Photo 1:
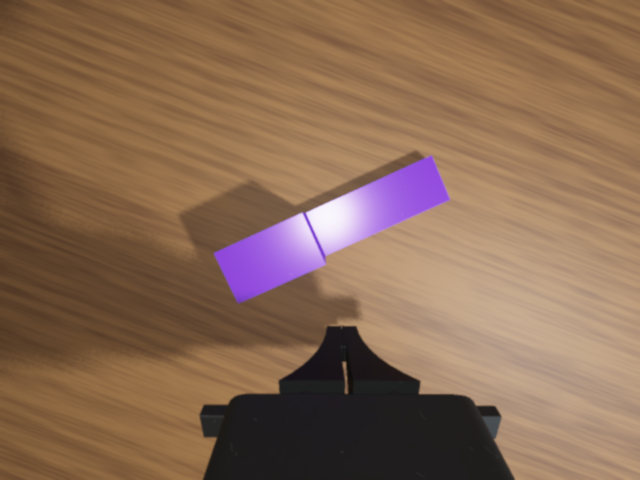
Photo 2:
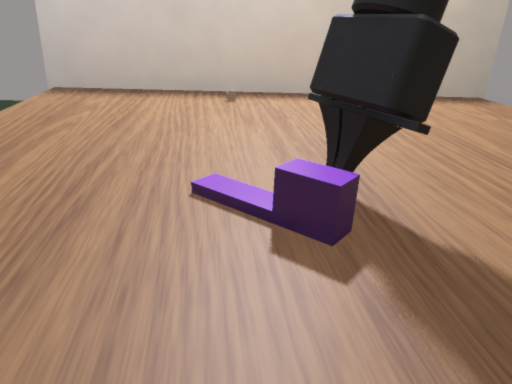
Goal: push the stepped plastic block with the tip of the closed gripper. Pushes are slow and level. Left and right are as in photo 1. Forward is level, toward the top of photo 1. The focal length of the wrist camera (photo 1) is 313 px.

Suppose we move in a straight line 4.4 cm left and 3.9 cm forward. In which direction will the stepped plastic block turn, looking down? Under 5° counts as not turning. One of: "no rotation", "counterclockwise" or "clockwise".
clockwise

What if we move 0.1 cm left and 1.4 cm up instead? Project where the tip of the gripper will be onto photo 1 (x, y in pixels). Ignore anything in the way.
(340, 342)

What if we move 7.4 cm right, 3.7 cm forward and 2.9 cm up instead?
(500, 280)
